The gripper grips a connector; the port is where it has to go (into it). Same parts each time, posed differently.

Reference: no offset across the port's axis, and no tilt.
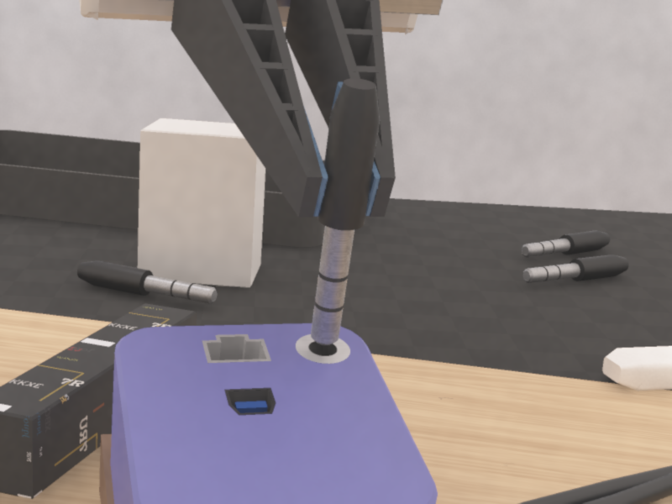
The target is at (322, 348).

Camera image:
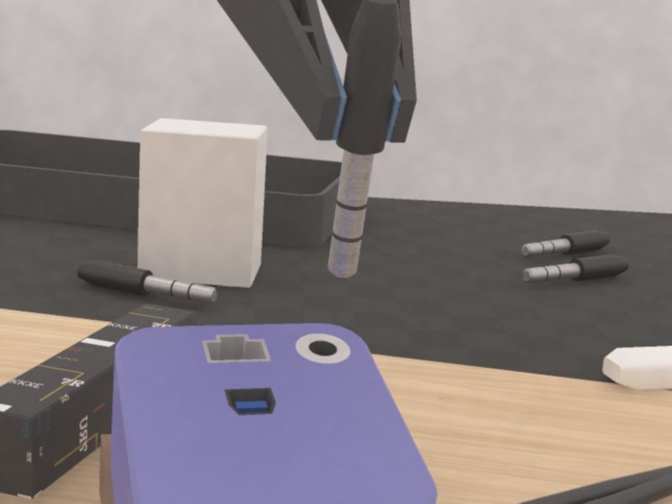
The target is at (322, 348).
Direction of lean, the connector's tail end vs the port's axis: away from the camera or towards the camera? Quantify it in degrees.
0°

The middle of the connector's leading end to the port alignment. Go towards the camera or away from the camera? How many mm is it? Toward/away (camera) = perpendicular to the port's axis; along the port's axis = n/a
towards, 0.6 mm

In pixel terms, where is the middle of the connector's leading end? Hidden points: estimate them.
(341, 272)

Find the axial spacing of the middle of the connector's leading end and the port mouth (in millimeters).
19.4 mm

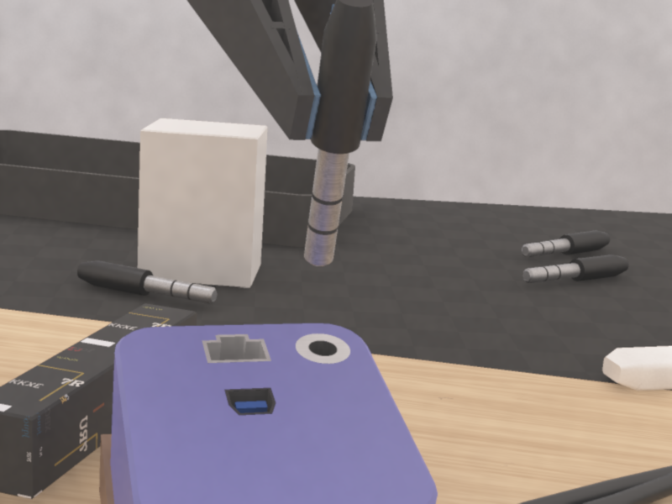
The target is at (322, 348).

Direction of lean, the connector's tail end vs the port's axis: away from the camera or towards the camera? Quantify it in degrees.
towards, 9°

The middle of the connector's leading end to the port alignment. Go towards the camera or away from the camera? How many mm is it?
towards, 0.4 mm

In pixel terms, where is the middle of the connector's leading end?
(318, 260)

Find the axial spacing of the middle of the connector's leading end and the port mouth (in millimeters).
21.8 mm

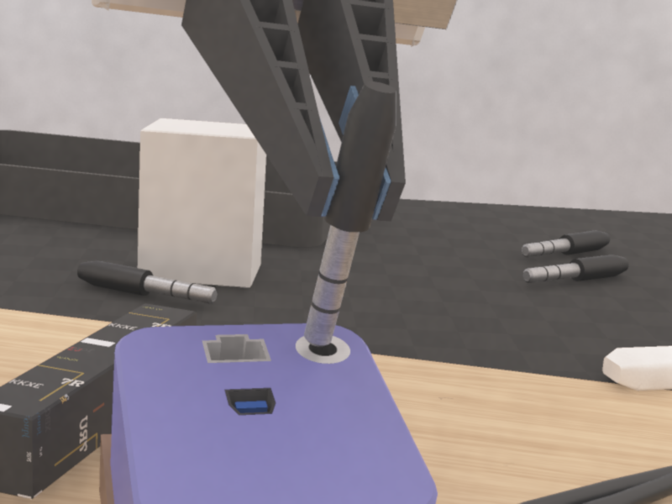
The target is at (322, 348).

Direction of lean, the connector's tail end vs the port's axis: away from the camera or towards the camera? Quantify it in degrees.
away, 2°

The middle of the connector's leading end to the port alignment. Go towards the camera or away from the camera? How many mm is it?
away, 0.6 mm

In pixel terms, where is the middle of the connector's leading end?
(316, 341)

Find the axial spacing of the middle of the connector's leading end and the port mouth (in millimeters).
2.0 mm

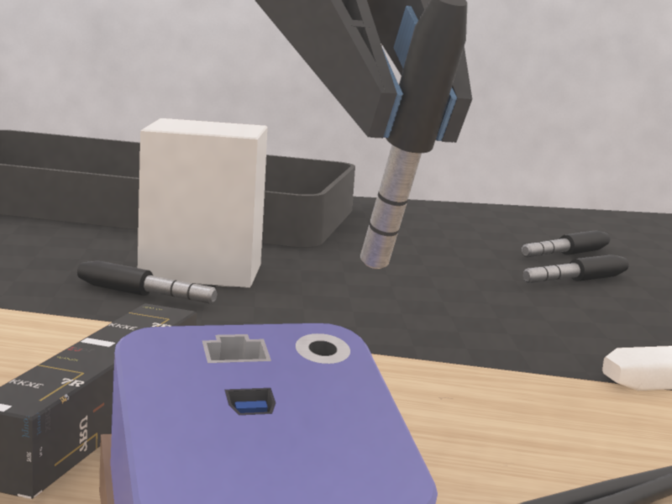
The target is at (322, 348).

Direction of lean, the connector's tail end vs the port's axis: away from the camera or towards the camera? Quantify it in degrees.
towards, 5°

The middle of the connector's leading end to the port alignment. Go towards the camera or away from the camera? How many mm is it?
away, 0.2 mm

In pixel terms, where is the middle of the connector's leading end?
(373, 262)

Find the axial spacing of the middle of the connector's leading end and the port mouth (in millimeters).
23.4 mm

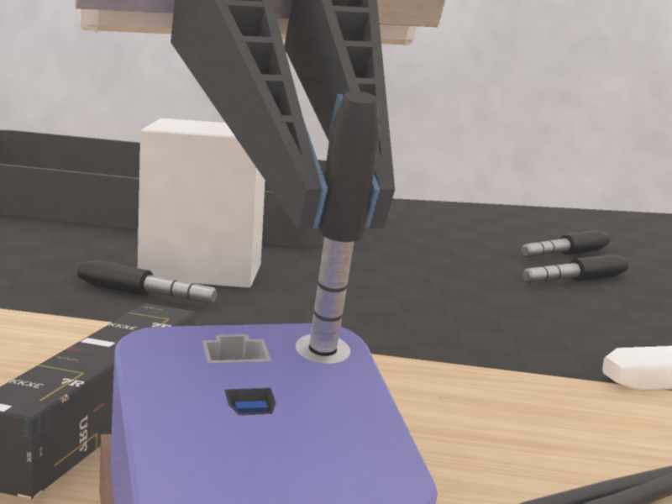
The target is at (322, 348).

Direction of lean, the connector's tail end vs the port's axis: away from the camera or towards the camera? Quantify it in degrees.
towards, 2°

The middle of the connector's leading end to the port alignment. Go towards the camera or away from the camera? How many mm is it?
0.0 mm

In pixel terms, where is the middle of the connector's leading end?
(322, 347)

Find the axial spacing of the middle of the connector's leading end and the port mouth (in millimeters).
0.2 mm

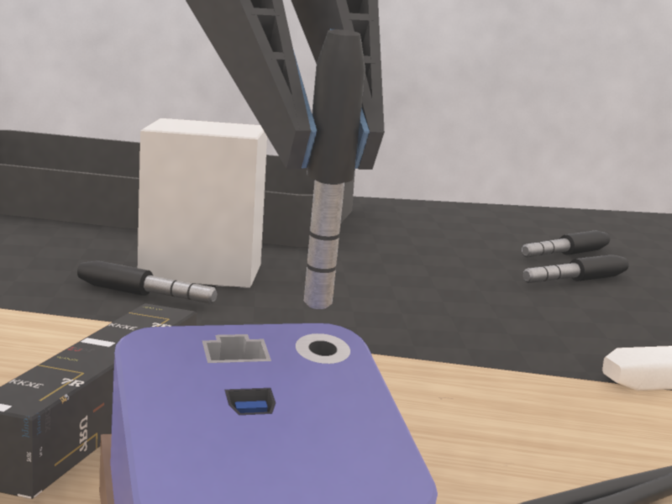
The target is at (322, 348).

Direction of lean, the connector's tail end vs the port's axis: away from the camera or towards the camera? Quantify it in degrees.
away, 6°

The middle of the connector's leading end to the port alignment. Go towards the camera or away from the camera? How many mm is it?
towards, 0.4 mm

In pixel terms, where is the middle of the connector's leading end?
(317, 305)

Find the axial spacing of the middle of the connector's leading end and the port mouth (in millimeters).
10.8 mm

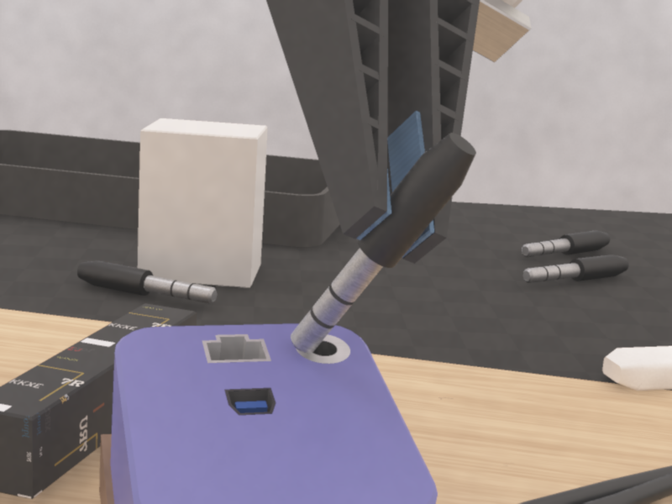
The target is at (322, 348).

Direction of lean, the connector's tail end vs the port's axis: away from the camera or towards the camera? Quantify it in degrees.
towards, 4°

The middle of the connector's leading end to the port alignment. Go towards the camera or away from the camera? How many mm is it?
away, 1.7 mm

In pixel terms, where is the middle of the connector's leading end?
(300, 345)

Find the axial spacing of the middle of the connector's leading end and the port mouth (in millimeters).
1.1 mm
